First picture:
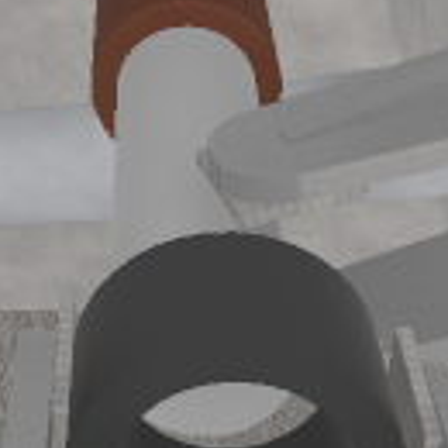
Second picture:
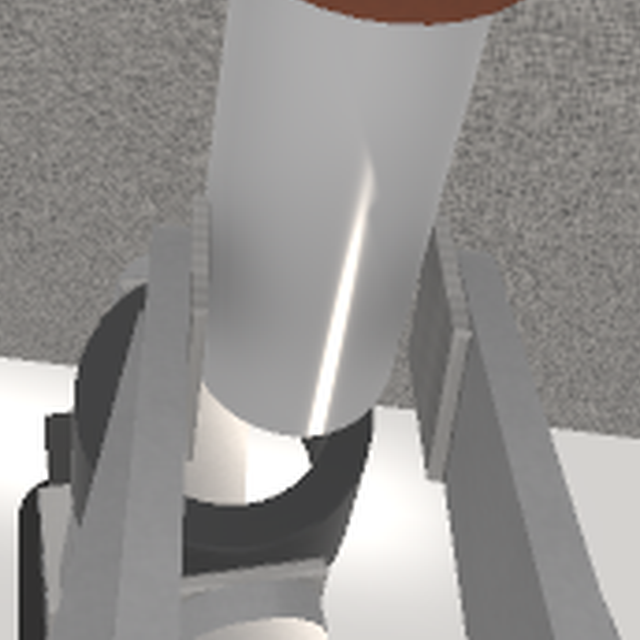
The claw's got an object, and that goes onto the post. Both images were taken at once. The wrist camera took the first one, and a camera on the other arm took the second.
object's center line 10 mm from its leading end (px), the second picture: (216, 448)
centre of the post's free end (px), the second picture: (290, 336)
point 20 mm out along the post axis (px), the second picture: (269, 444)
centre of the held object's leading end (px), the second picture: (224, 395)
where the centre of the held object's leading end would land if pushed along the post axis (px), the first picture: (220, 311)
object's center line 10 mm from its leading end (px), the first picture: (231, 436)
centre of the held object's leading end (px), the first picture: (224, 360)
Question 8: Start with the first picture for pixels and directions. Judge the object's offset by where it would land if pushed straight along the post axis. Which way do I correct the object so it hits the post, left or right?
left
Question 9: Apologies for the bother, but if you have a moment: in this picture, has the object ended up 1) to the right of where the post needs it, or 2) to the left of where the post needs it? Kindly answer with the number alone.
1
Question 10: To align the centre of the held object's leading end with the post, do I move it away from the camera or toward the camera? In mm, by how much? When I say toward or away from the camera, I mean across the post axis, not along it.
5.7 mm away
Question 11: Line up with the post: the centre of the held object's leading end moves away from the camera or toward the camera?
away
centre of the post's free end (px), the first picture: (204, 359)
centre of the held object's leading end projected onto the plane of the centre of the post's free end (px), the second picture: (231, 353)
